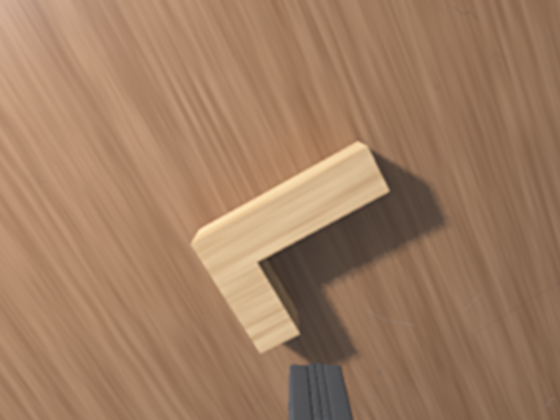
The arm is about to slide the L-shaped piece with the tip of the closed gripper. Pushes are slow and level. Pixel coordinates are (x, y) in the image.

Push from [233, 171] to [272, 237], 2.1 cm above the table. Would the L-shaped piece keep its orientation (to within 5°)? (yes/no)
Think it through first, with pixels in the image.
In the image, it goes mostly down.
The center of mass is at [278, 240]. Projected to the push's height, it's at [278, 245].
The push's line passes through the center of mass.
Pushing down, through the center of mass, slides it with almost no turn.
Answer: yes
